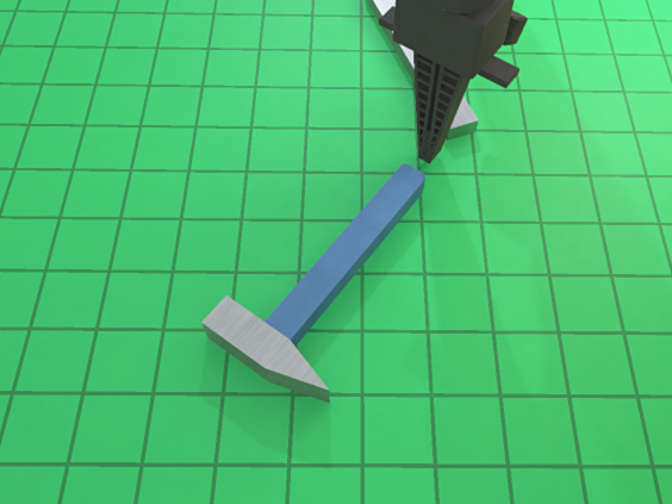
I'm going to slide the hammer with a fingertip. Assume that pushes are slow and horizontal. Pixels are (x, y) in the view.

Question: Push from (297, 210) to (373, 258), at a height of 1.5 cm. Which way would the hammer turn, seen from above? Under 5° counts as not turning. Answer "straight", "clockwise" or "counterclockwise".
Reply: clockwise
